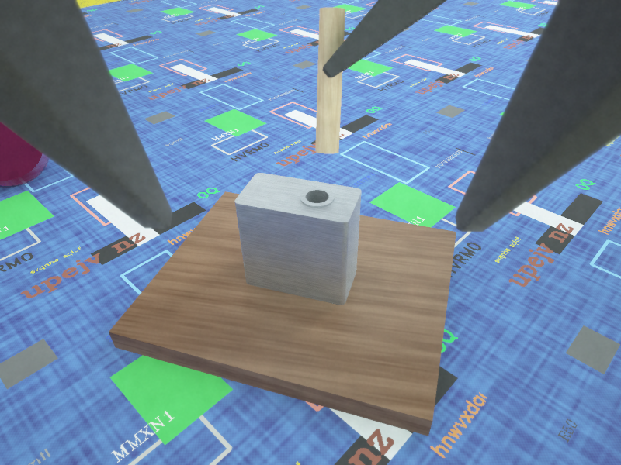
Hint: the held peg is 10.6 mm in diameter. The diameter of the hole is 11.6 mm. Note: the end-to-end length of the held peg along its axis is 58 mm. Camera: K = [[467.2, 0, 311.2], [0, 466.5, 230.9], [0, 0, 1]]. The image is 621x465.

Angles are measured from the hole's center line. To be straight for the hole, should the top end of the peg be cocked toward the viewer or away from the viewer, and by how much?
Toward the viewer, 19°
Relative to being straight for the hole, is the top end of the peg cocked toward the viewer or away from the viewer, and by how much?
Away from the viewer, 19°
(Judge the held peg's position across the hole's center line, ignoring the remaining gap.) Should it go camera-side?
No.
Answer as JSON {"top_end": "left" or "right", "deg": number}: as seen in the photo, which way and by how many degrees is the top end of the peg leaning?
{"top_end": "right", "deg": 2}
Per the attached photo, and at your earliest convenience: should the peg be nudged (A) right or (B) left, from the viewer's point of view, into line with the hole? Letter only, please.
B
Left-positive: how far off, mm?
-4.7 mm
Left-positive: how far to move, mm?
4.7 mm
